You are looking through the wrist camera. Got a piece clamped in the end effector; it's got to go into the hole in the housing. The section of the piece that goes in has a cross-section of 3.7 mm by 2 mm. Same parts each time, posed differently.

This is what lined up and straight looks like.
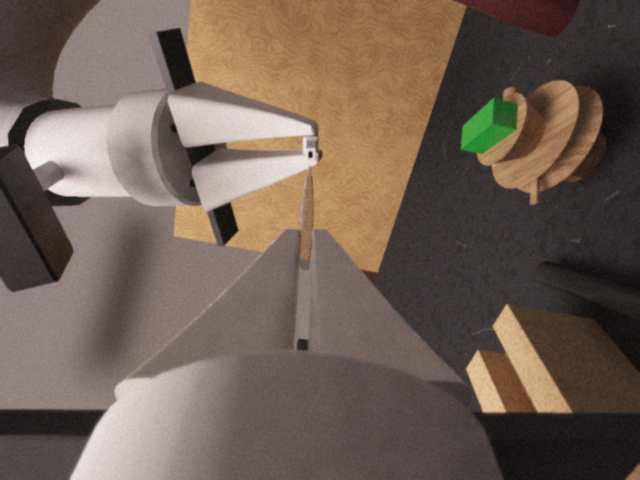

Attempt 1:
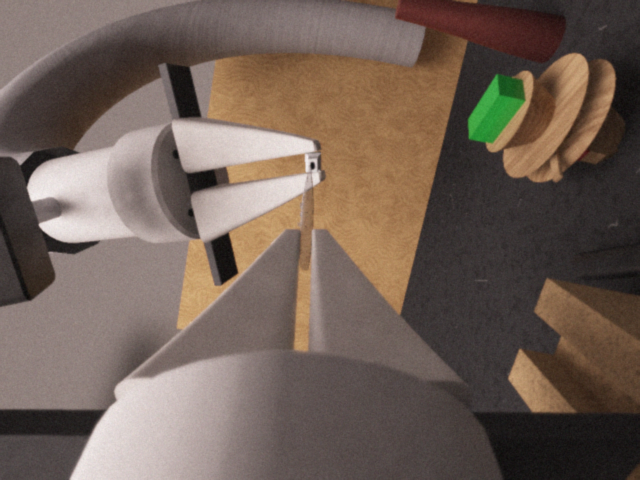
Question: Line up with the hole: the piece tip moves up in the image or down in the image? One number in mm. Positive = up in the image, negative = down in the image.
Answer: 0.3
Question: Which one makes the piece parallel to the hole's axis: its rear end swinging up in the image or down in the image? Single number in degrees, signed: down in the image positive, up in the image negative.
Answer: -16.3
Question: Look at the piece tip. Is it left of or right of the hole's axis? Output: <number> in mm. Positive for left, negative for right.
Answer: 1.1
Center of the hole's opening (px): (312, 165)
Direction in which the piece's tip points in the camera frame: [0.00, -0.55, 0.83]
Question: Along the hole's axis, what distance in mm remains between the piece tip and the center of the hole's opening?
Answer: Hard to tell when looking along the axis: about 0 to 14 mm. A side view would help.

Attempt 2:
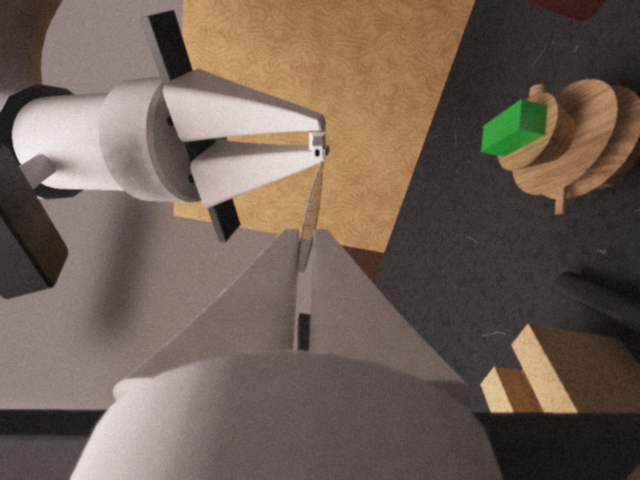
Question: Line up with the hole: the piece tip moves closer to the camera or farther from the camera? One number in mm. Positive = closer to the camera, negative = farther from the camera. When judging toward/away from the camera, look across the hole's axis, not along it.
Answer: 2.5
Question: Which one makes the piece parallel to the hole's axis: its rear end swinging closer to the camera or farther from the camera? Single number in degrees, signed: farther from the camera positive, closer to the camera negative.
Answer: 1.2
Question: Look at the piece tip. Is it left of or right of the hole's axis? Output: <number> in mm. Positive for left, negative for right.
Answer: -2.2
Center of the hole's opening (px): (317, 152)
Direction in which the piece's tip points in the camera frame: [0.09, -0.59, 0.80]
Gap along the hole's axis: 5.3 mm

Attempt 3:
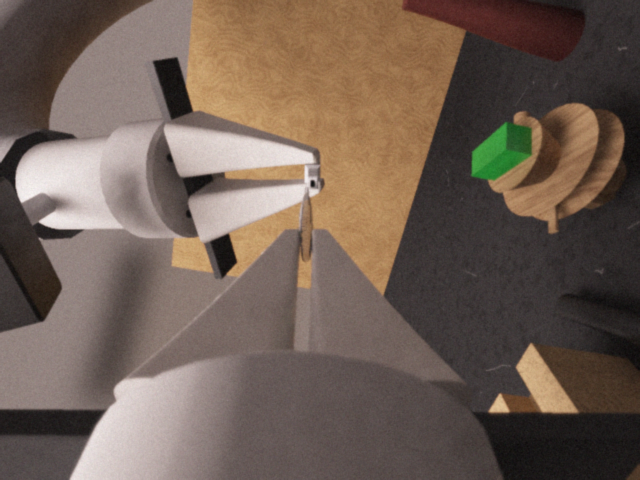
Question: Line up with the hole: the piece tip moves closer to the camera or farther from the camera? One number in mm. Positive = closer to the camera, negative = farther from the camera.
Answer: 2.7
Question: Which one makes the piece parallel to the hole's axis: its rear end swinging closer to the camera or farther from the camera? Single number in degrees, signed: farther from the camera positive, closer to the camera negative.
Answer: 6.7
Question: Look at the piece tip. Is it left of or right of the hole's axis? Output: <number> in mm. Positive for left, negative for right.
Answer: 2.7
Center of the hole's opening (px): (312, 183)
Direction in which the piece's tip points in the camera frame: [-0.03, -0.39, 0.92]
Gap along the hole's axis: 1.4 mm

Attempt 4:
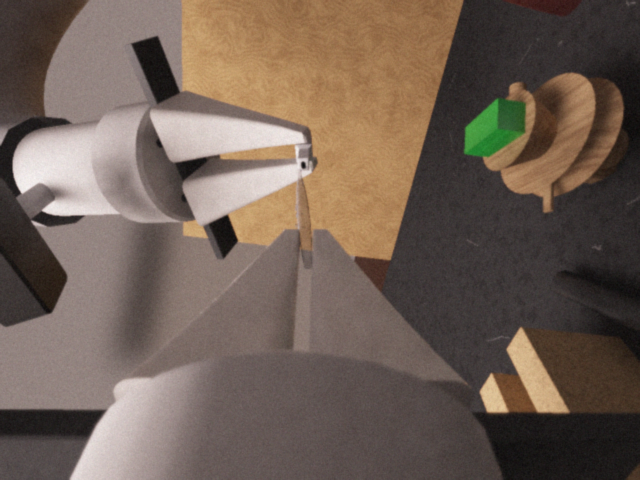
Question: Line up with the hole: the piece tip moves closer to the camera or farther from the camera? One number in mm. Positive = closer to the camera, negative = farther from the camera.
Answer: 2.6
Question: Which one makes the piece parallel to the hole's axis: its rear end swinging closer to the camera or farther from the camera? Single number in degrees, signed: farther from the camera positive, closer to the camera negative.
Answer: 4.4
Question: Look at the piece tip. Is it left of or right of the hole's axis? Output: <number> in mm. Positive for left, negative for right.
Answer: 1.7
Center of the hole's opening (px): (303, 165)
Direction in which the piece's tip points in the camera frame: [-0.08, -0.53, 0.85]
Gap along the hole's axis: 2.1 mm
